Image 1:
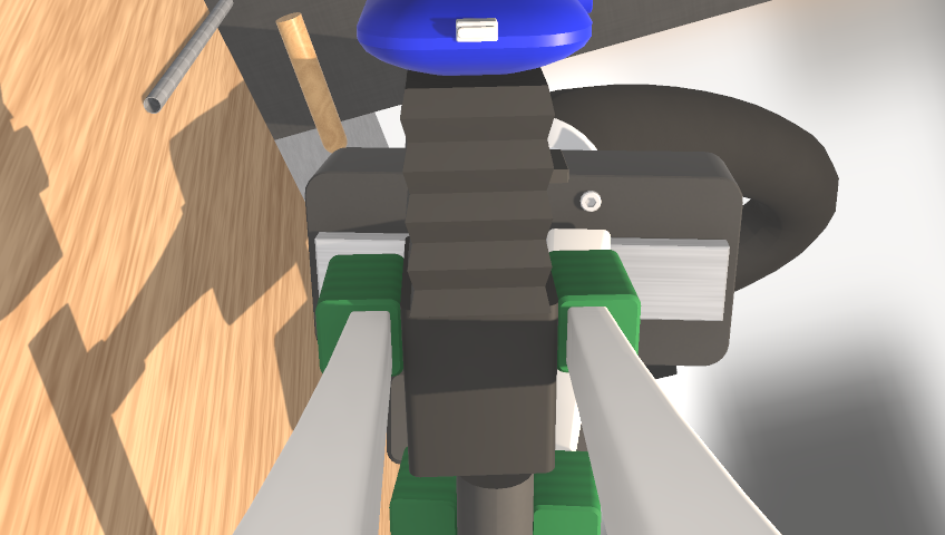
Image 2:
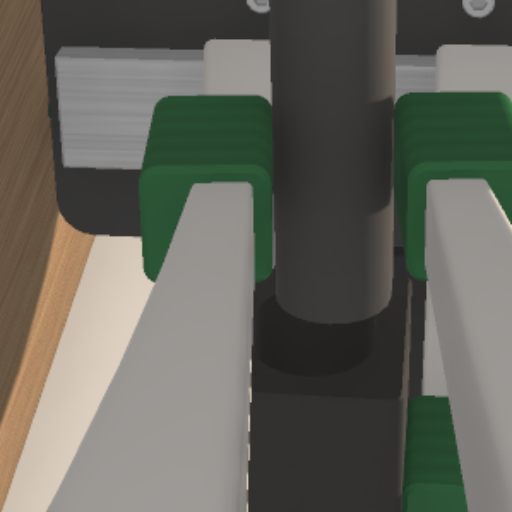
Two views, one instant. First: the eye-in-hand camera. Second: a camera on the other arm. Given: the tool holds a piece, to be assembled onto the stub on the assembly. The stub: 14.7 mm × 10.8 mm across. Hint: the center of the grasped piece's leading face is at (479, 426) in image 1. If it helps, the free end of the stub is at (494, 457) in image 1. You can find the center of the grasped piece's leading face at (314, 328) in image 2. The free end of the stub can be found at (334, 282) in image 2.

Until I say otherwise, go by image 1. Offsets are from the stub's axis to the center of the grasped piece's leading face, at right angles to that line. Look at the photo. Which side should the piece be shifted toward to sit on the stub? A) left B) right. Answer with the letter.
B

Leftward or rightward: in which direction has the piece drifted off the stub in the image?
Leftward

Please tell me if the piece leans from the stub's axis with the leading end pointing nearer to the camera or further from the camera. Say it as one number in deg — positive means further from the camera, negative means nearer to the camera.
1

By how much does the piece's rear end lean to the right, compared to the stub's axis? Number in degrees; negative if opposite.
-1

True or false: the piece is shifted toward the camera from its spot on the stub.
True

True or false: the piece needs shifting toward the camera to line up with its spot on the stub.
False

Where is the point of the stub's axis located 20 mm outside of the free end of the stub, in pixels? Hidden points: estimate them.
(494, 329)

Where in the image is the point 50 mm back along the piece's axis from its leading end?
(472, 56)

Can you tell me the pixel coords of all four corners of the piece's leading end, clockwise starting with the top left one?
(412, 384), (539, 380), (556, 474), (408, 479)

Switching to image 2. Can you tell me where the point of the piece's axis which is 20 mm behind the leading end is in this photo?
(314, 492)

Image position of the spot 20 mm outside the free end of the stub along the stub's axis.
(335, 457)

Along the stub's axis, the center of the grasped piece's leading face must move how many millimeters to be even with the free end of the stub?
6.6 mm

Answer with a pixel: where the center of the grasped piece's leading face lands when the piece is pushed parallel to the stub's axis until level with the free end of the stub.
(313, 270)

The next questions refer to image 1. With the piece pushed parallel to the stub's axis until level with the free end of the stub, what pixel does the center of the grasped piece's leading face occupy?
(479, 466)

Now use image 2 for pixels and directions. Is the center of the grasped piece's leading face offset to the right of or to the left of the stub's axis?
left

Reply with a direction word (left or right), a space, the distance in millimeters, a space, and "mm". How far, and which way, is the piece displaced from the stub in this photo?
left 2.0 mm
